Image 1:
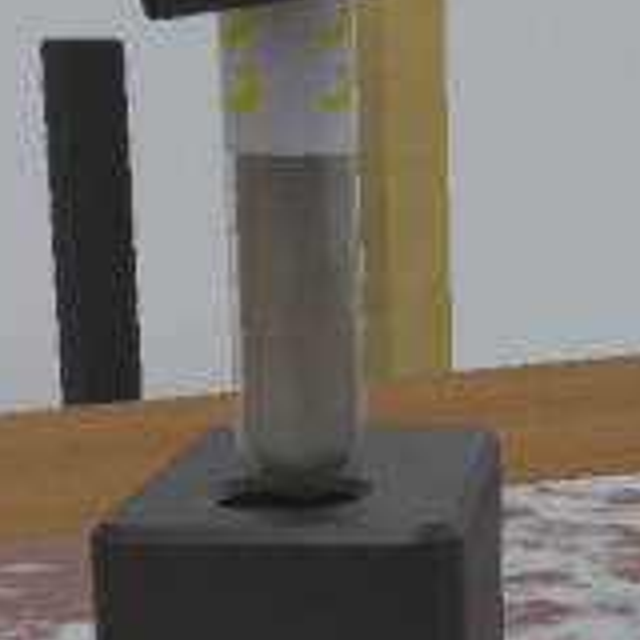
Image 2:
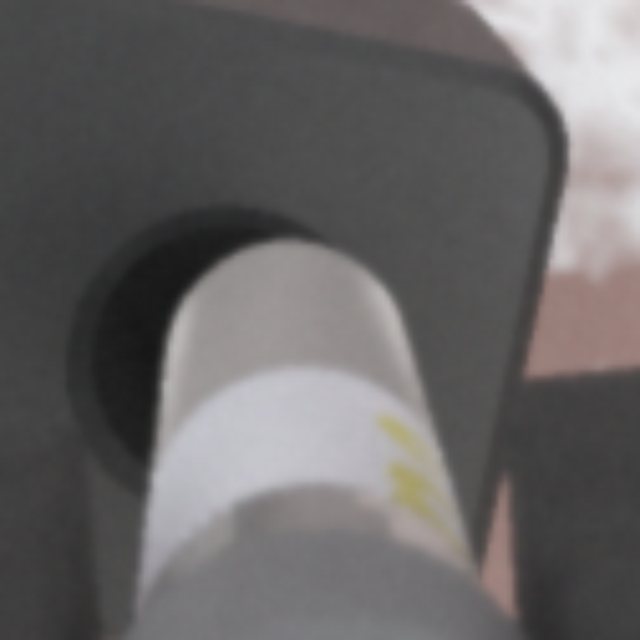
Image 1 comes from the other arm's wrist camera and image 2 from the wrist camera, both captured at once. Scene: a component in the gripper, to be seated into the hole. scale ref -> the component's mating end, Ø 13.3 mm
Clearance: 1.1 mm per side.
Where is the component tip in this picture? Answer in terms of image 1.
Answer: [303, 496]
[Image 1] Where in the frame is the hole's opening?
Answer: [286, 491]
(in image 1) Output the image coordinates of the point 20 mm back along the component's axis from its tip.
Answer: [296, 304]
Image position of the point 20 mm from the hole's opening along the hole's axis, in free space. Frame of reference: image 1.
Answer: [279, 302]
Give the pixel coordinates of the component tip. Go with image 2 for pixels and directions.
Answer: [285, 336]
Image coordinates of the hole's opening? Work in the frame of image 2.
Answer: [225, 364]
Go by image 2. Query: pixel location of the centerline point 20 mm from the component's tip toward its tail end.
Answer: [293, 427]
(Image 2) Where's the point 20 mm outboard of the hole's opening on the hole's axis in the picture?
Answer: [222, 460]
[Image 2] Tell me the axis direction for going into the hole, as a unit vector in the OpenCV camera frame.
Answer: [-0.08, -0.01, 1.00]
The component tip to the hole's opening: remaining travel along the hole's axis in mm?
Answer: 0.2 mm
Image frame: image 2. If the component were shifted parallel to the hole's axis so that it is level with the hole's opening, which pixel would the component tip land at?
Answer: [285, 336]
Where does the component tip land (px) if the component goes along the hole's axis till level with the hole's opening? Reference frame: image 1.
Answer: [303, 497]
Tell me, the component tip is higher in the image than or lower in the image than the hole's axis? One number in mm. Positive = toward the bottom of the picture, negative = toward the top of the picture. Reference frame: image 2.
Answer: -1.6
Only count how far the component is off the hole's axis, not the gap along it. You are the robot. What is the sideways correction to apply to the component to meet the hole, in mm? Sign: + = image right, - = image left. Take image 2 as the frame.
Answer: -3.4 mm
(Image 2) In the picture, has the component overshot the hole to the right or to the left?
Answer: It has overshot to the right.
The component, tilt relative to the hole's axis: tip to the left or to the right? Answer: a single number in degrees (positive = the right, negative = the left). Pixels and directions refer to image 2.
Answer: -0.3
